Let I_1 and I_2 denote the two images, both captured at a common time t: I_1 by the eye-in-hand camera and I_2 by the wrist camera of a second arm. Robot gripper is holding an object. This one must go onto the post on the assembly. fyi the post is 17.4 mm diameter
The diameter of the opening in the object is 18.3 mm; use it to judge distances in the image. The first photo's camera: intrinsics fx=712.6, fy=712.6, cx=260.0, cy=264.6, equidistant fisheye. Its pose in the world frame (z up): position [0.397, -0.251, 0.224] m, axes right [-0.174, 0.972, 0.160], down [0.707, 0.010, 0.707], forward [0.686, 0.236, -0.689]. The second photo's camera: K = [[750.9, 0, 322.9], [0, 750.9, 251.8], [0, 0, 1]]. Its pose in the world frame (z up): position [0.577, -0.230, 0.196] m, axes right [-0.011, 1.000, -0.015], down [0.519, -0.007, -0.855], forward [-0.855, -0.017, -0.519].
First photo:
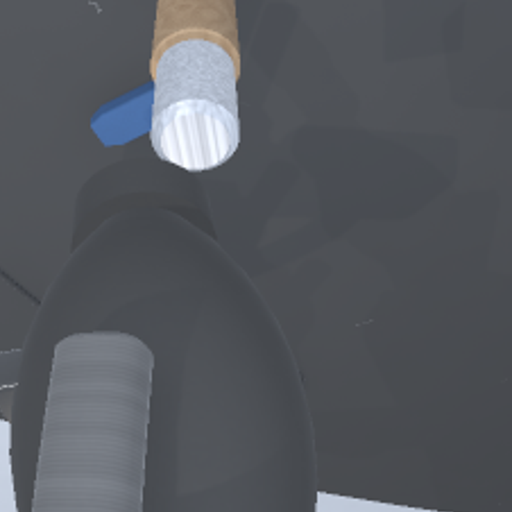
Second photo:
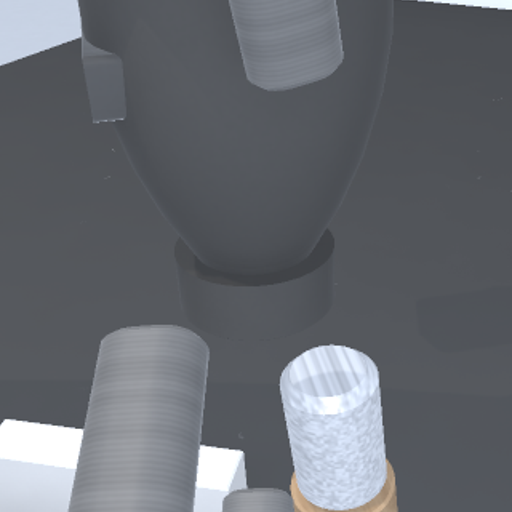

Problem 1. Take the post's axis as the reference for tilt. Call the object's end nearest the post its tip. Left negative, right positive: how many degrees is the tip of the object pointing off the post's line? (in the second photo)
-6°
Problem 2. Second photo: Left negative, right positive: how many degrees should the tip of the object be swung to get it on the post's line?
6°
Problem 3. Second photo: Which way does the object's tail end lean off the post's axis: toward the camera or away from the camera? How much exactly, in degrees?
2 deg away
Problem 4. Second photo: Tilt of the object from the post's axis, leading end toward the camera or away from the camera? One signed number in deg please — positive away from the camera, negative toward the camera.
-2
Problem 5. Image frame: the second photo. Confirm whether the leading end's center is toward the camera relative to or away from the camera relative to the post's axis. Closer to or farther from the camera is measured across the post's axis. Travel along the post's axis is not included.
Toward
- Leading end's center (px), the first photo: [141, 213]
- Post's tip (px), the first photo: [195, 142]
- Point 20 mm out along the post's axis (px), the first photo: [195, 210]
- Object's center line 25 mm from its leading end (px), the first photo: [149, 318]
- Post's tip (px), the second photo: [327, 370]
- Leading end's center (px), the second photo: [258, 296]
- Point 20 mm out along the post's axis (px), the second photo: [315, 275]
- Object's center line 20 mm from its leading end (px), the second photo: [250, 180]
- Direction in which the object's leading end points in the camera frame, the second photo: [0.01, 0.87, 0.50]
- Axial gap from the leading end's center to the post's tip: 19 mm
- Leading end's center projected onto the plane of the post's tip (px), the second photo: [274, 384]
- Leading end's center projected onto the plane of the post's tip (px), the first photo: [147, 149]
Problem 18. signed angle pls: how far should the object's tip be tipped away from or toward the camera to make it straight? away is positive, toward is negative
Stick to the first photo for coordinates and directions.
-3°
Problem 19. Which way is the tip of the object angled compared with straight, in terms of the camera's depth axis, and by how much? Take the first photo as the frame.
Away from the camera, 3°
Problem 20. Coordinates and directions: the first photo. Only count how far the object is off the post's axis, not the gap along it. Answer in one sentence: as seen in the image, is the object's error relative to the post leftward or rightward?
Its error is leftward.
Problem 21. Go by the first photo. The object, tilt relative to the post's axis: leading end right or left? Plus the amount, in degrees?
5 deg left
